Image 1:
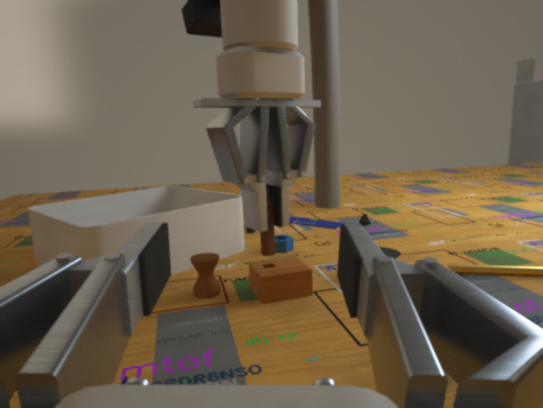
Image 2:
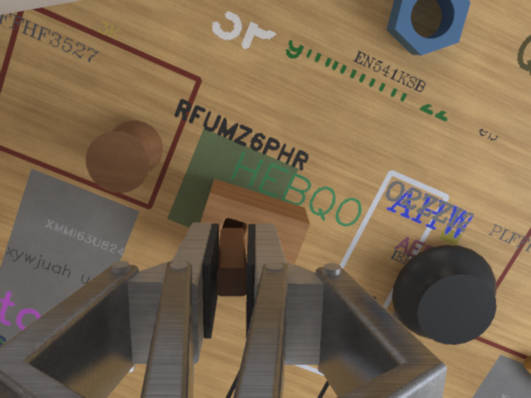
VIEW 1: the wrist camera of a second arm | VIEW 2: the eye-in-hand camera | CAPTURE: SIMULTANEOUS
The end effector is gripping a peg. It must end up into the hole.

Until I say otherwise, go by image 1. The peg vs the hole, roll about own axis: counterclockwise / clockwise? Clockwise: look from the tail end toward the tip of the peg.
Counterclockwise
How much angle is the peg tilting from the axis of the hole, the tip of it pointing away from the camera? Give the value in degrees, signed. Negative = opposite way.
-5.8
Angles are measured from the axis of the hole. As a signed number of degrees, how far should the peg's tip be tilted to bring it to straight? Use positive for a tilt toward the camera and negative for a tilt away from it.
-5.8°
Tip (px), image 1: (268, 254)
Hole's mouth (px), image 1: (268, 265)
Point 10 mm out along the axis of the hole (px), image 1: (268, 254)
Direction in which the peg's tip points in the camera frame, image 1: [0.05, 0.99, 0.09]
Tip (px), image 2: (232, 239)
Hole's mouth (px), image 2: (233, 231)
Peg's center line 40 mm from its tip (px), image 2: (232, 275)
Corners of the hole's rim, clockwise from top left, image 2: (225, 217), (247, 224), (240, 244), (218, 237)
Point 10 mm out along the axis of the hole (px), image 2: (231, 240)
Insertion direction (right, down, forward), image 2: [-0.02, -0.29, 0.96]
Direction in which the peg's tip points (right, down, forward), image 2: [-0.07, -0.20, 0.98]
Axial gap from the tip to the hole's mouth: 9.4 mm
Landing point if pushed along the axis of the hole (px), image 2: (233, 230)
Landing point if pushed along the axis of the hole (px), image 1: (268, 265)
